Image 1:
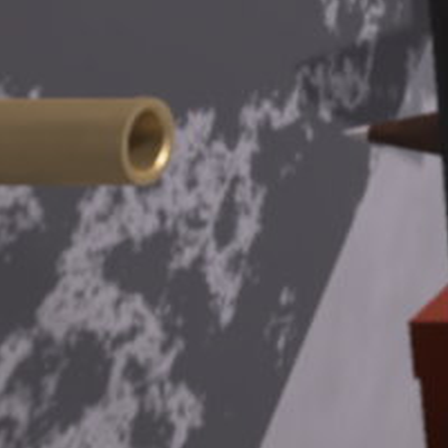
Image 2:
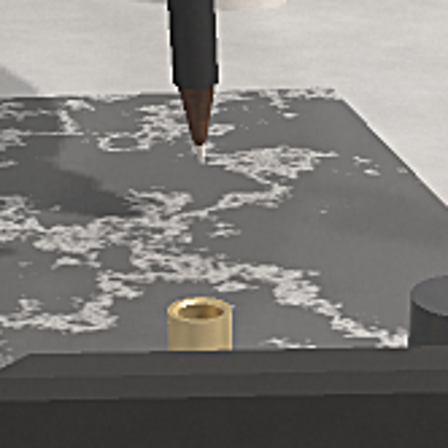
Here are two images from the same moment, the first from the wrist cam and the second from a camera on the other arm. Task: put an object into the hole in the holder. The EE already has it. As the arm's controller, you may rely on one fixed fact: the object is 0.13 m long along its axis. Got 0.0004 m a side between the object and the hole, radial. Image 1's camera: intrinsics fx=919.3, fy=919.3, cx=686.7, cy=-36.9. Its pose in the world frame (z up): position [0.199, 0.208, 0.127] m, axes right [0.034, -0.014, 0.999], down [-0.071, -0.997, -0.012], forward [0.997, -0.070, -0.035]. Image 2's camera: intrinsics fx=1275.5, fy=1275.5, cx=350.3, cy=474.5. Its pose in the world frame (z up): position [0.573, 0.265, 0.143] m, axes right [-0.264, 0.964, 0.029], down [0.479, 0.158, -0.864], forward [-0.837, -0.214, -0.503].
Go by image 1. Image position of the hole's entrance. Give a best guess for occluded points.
(149, 141)
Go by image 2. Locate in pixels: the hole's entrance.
(199, 309)
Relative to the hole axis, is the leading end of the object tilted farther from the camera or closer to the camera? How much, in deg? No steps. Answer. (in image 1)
Closer, 3°
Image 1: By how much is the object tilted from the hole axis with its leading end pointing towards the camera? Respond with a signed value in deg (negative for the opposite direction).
3
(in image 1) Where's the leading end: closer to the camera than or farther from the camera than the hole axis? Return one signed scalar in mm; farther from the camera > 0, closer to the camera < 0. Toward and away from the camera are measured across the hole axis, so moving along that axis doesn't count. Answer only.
-0.8
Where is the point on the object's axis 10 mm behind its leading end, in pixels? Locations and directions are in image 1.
(408, 133)
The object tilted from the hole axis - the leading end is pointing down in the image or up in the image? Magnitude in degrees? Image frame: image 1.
0°
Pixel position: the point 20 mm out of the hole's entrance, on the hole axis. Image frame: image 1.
(274, 140)
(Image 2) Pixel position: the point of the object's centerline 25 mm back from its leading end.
(193, 33)
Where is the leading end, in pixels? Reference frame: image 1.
(344, 134)
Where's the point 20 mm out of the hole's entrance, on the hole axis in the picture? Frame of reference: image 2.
(196, 218)
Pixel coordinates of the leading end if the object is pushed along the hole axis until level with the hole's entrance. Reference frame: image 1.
(147, 135)
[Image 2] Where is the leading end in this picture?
(201, 162)
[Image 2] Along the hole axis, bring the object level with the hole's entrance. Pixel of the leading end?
(205, 309)
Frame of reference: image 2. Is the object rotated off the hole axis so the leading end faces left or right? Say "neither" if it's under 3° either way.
neither
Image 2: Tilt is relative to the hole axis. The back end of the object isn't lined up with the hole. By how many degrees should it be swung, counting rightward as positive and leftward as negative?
+2°
